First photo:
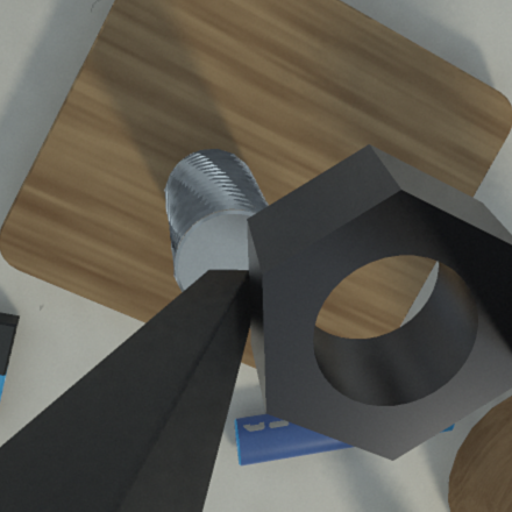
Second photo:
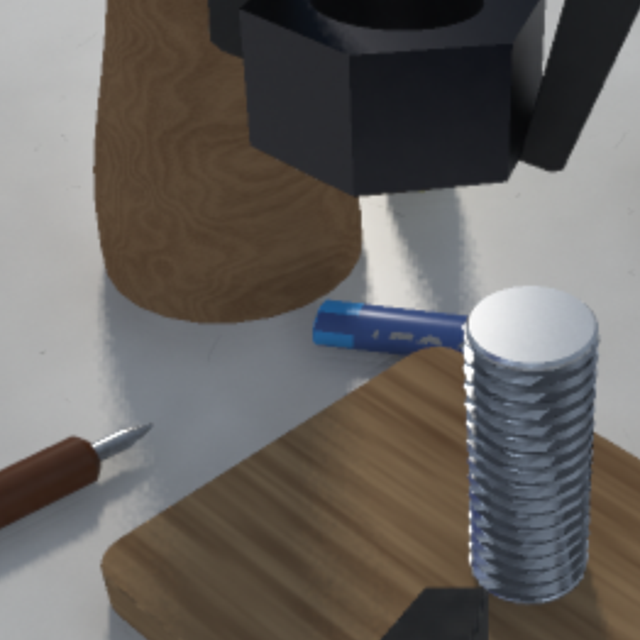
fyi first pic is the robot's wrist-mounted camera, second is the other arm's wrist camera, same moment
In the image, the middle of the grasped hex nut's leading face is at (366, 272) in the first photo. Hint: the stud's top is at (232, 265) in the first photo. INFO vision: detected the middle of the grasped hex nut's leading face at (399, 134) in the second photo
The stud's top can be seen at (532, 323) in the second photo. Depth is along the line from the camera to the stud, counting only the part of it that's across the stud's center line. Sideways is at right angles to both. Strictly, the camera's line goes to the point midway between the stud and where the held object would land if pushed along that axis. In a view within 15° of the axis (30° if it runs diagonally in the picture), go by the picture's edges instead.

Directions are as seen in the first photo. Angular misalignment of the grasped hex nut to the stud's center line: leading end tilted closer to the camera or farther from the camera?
Closer
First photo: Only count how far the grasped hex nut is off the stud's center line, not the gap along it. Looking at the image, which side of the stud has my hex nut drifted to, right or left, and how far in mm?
Right, 21 mm
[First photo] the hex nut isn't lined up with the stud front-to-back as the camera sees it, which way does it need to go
back, away from the camera
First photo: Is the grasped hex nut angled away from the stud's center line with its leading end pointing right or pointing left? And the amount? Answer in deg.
Right, 3°
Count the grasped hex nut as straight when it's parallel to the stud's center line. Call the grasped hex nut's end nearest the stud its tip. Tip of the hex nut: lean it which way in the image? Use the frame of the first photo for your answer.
Left
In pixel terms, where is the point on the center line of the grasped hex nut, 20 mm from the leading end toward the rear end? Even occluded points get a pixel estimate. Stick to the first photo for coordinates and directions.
(396, 331)
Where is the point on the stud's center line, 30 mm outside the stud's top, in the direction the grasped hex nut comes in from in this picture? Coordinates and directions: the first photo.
(249, 321)
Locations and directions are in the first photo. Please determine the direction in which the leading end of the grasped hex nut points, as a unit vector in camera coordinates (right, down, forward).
[-0.22, -0.36, 0.91]
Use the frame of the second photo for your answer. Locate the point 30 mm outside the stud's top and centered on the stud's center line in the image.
(534, 171)
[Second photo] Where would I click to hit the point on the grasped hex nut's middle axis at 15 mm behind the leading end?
(397, 36)
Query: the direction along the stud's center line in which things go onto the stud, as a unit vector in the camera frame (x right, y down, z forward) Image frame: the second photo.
[-0.02, 0.73, 0.69]
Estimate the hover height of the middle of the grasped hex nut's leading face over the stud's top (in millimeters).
40 mm
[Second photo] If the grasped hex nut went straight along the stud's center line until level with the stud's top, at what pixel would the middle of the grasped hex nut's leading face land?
(411, 345)
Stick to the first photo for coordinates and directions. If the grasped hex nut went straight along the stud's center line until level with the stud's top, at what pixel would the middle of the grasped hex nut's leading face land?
(321, 208)
